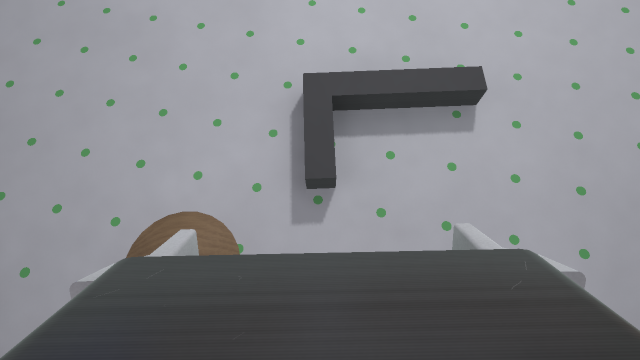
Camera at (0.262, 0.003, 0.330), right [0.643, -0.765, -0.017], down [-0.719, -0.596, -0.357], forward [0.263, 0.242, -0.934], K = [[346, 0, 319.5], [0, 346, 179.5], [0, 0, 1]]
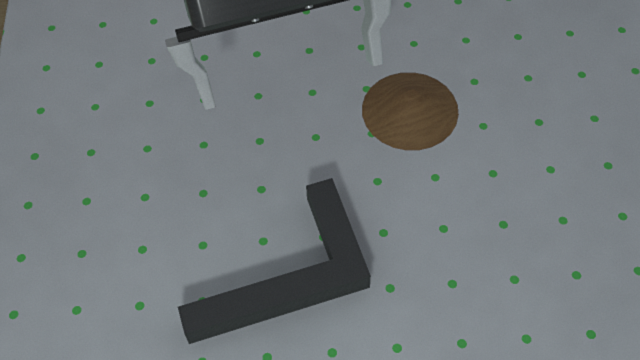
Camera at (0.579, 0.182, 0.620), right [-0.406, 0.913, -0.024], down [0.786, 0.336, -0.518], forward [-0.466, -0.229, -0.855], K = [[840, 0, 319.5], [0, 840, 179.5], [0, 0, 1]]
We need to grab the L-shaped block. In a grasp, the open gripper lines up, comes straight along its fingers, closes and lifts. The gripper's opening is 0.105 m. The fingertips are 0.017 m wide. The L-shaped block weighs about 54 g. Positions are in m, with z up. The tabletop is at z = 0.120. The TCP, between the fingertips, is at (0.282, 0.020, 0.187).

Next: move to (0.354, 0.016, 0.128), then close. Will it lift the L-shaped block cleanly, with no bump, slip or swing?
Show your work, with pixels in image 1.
Open fingertips: (319, 179) and (488, 176)
Their height above the table: 0.008 m
Way in: a finger hits the L-shaped block at (307, 178).
Answer: No.

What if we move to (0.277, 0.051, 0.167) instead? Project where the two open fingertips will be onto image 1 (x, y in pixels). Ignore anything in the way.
(161, 221) and (378, 216)

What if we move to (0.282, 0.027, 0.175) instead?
(197, 243) and (431, 238)

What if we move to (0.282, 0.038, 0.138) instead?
(206, 243) and (395, 239)

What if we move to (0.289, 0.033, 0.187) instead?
(190, 216) and (436, 210)

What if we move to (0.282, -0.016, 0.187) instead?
(262, 308) and (533, 303)

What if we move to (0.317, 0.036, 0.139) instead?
(251, 198) and (432, 194)

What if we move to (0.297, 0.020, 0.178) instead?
(229, 226) and (464, 220)

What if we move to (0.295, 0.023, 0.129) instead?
(246, 244) and (427, 241)
